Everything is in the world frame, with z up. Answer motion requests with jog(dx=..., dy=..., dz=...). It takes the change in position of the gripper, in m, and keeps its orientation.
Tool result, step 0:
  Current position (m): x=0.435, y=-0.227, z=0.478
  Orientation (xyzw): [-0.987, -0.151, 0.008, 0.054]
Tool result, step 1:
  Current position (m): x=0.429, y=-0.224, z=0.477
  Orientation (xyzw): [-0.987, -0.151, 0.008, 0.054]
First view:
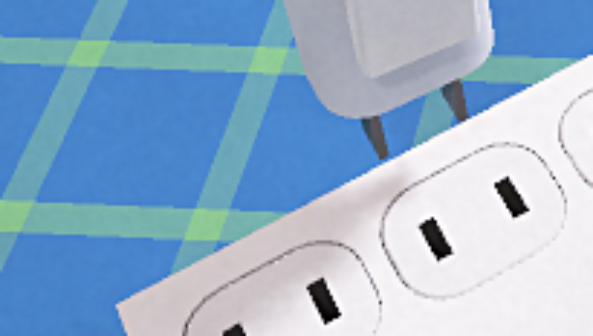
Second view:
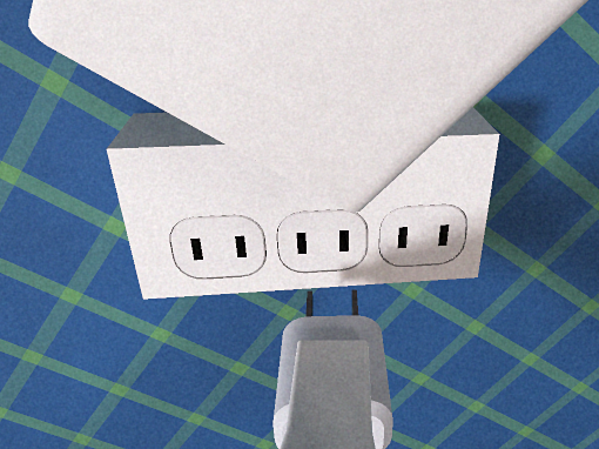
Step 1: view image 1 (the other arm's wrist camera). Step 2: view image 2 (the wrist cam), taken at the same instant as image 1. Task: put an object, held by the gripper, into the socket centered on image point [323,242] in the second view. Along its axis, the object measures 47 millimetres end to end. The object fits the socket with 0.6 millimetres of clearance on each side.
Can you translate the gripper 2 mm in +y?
jog(dx=0.000, dy=0.002, dz=0.000)
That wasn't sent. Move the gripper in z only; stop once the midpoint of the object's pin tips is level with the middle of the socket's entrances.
jog(dx=0.000, dy=0.000, dz=-0.012)
